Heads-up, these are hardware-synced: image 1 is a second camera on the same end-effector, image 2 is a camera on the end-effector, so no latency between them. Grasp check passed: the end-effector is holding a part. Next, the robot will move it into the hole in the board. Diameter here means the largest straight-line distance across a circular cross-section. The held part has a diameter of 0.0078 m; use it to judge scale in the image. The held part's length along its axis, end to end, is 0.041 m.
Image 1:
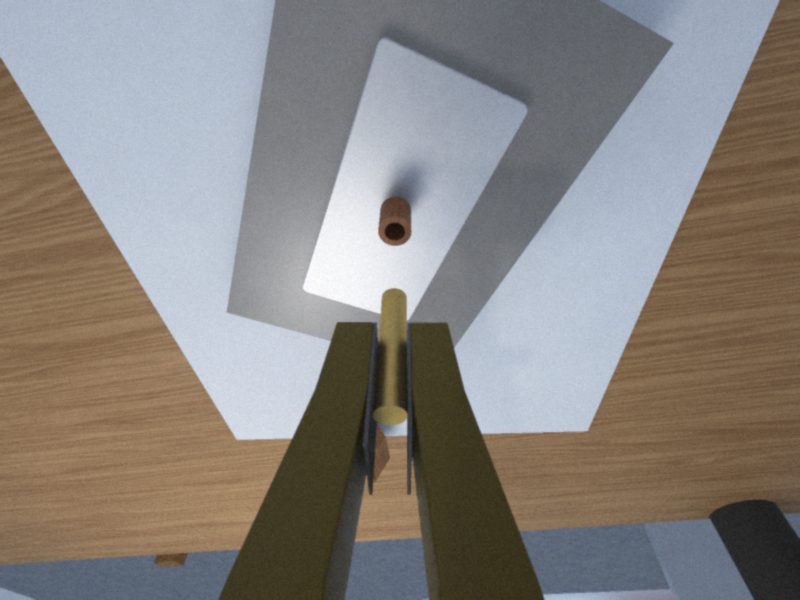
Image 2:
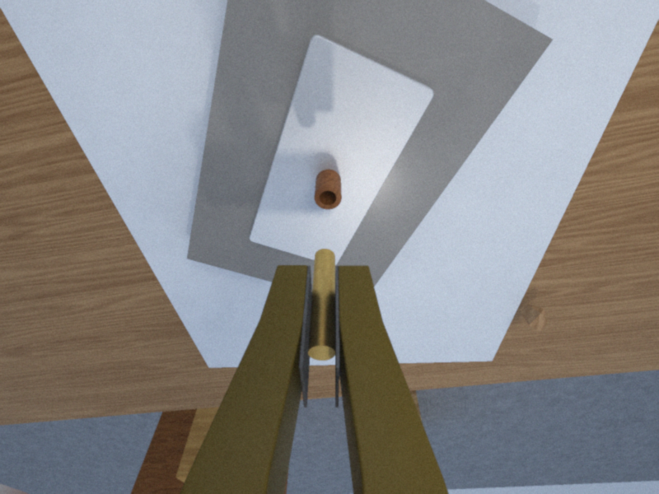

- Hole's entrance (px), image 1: (394, 231)
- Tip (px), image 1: (394, 297)
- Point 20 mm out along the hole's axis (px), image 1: (393, 261)
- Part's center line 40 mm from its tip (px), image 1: (390, 411)
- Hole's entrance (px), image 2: (328, 198)
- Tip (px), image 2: (324, 256)
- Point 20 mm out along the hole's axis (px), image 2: (327, 223)
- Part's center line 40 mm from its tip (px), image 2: (321, 350)
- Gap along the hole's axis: 40.1 mm
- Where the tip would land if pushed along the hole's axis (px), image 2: (326, 199)
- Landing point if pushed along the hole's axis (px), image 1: (396, 230)
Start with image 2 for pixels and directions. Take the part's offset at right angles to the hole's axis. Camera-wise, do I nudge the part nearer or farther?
nearer
